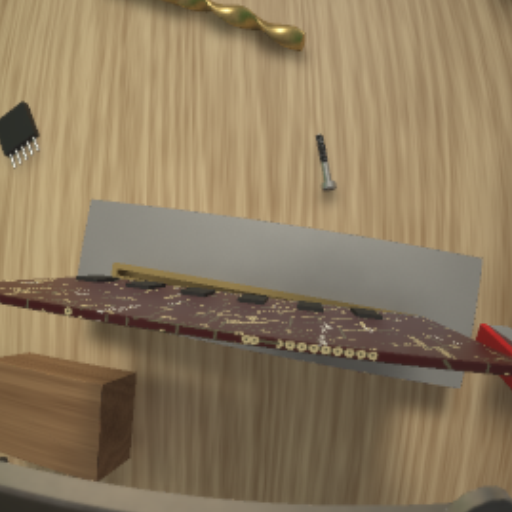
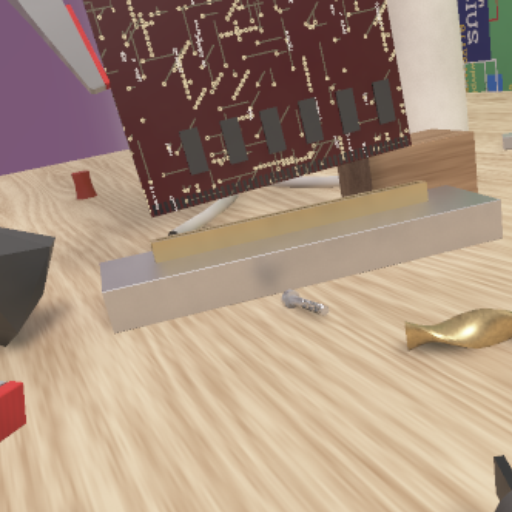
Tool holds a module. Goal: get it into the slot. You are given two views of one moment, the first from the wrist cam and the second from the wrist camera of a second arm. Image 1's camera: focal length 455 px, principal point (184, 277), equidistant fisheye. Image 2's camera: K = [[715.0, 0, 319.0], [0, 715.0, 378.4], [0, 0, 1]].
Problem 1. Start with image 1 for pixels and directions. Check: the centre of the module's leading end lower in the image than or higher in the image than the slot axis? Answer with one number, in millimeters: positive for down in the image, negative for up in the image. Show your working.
Leading end at (255, 298), slot at (260, 297)
Gap along the axis ≈ 10.6 mm
Pushed straight in, it lands at (260, 298)
Its miss has a component of 0.6 px down in the image
Scale that way ≈ 3.26 px/mm
Offset = 0.6 / 3.26 = 0.2 mm
So: +0.2
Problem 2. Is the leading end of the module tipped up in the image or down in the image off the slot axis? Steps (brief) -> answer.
Leading end at (255, 298)
50 mm back along its center line: (226, 319)
If it were straight, that would be at (215, 297)
The difference has a component of 22.5 px down in the image
At about 5.65 px/mm, that's 22.5 / 5.65 = 4.0 mm
Its tail end leans asin(4.0 / 50) = 5° that way, so its leading end points up in the image
So: up
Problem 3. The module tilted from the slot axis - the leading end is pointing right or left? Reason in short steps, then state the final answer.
Leading end at (255, 298)
50 mm back along its center line: (226, 319)
If it were straight, that would be at (215, 297)
The difference has a component of 11.2 px right
At about 5.51 px/mm, that's 11.2 / 5.51 = 2.0 mm
Its tail end leans asin(2.0 / 50) = 2° that way, so its leading end points left
So: left
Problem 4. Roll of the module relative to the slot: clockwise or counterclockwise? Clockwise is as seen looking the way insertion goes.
counterclockwise
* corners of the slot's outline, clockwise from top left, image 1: (122, 269), (411, 321), (410, 328), (121, 276)
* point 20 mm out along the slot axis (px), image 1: (250, 297)
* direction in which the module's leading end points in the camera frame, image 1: [0.25, -0.03, 0.97]
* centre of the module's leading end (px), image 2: (287, 180)
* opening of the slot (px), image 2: (292, 210)
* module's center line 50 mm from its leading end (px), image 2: (249, 26)
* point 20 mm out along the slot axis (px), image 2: (282, 152)
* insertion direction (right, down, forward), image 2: [0.16, 0.90, 0.41]
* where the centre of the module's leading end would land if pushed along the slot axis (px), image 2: (292, 210)
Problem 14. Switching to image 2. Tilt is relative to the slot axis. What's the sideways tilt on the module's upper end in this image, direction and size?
Left, 4°
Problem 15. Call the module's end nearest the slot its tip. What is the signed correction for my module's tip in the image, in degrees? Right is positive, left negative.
-4°
